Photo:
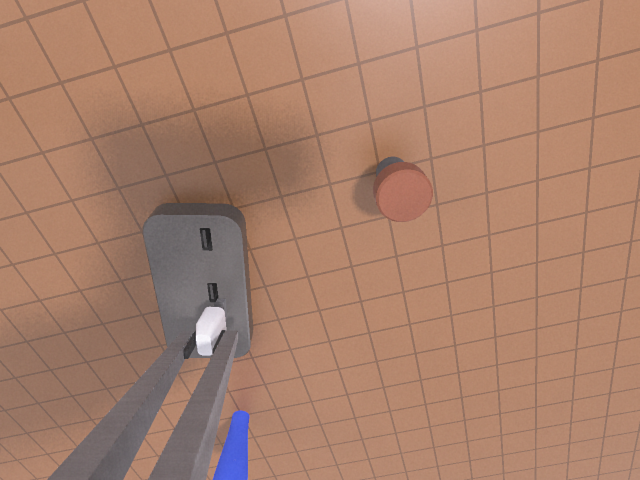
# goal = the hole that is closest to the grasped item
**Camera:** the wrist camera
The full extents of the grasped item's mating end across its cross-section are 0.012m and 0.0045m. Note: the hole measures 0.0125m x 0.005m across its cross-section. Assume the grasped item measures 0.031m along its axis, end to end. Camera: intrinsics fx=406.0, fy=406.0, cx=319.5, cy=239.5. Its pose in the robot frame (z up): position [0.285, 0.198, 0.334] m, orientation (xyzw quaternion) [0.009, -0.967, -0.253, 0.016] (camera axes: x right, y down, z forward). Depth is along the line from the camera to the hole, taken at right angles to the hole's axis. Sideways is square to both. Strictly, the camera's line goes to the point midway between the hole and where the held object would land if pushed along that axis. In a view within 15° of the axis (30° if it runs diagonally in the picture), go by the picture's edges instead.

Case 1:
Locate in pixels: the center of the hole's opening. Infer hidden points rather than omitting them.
(213, 292)
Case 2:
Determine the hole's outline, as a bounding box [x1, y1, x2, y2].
[206, 282, 219, 302]
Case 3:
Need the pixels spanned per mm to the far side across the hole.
1.5
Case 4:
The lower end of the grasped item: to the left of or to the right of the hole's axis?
right
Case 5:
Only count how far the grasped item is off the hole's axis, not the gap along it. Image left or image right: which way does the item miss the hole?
Image right
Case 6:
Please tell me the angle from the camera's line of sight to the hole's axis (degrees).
39
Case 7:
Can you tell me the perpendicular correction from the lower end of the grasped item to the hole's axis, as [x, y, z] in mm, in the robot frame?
[4.2, -9.4, 0.0]
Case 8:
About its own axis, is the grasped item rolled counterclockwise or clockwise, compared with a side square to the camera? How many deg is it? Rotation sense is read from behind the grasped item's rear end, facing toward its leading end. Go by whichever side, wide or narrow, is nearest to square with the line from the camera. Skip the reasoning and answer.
27 degrees counterclockwise
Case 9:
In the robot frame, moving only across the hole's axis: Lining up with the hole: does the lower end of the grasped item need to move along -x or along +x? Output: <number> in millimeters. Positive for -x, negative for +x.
-4
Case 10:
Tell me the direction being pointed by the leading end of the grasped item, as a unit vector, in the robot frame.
[-0.09, 0.09, -0.99]
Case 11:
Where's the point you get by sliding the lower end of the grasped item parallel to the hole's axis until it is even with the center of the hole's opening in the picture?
(222, 307)
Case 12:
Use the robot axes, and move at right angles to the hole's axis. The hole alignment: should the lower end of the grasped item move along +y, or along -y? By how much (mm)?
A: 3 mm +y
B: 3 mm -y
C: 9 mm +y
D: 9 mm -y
D
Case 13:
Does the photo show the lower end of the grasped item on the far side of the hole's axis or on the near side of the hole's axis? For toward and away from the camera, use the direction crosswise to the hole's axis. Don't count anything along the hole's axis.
far side
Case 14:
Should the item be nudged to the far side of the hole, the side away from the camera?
No
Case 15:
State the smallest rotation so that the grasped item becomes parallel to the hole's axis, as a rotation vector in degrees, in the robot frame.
[-5, -5, 0]
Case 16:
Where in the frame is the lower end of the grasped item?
(222, 308)
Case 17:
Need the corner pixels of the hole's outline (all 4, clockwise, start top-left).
(206, 282), (216, 282), (219, 302), (209, 302)
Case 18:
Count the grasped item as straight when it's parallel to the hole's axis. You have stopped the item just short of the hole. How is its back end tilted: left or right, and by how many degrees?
Left, 7°
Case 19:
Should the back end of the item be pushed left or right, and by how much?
Right, 7°
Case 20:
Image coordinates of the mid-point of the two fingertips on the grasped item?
(210, 334)
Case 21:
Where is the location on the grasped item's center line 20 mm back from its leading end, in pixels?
(211, 331)
